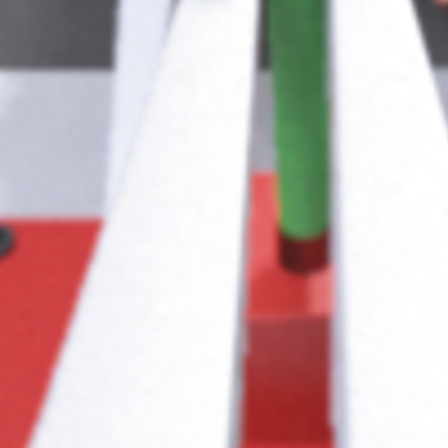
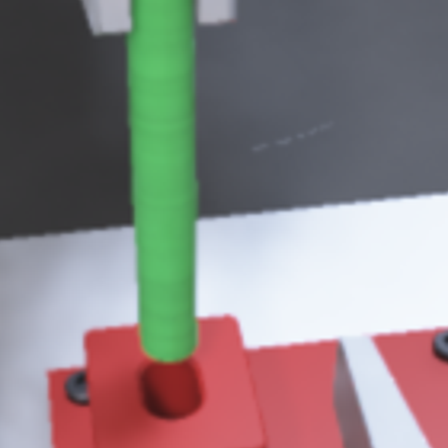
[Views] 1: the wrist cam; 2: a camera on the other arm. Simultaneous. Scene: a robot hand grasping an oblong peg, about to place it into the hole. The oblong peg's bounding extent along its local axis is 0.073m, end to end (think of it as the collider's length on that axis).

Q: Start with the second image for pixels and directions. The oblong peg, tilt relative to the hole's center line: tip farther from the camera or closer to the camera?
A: closer
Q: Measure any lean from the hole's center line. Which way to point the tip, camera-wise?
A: Away from the camera.
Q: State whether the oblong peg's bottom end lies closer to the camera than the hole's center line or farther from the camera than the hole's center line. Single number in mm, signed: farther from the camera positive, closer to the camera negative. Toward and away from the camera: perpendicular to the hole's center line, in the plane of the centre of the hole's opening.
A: 1.1
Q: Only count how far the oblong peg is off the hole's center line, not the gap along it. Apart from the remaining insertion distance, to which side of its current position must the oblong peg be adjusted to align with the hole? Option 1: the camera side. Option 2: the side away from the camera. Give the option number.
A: 1
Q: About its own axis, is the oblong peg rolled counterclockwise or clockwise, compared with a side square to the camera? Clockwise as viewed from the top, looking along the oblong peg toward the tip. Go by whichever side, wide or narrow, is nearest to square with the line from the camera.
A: counterclockwise
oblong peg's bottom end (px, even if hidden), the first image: (305, 205)
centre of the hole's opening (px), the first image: (304, 239)
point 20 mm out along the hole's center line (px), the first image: (306, 118)
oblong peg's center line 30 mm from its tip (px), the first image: (300, 26)
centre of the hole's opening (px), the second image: (170, 384)
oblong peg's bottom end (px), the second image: (167, 337)
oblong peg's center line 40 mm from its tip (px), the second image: (160, 36)
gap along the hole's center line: 6.9 mm
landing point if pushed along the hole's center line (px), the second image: (170, 378)
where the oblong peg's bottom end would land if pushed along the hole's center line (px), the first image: (304, 246)
